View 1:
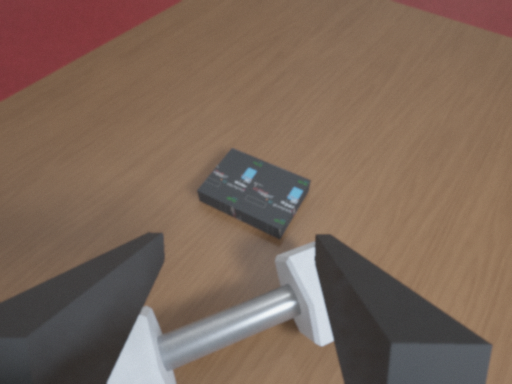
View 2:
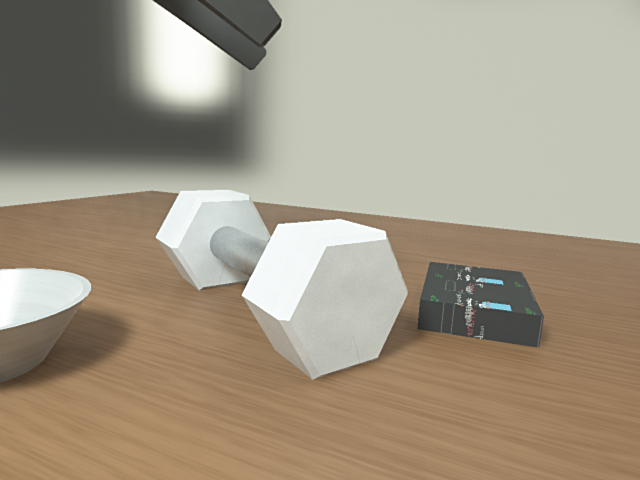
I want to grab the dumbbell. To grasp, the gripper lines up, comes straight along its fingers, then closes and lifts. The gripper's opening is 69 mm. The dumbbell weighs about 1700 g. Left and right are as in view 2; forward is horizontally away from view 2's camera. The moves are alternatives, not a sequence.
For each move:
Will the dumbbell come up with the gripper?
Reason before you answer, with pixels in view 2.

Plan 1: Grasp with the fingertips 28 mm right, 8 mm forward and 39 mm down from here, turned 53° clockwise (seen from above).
Open fingertips: (270, 126) and (352, 132)
Their height above the table: 111 mm
Way in: clear.
Between the pads: nothing. They close 63 mm short of it.
Answer: No.

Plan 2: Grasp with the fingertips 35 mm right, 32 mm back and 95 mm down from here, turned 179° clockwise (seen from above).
Open fingertips: (309, 228) and (341, 258)
Their height above the table: 55 mm
Way in: a finger hits the dumbbell at (352, 243).
Answer: No.
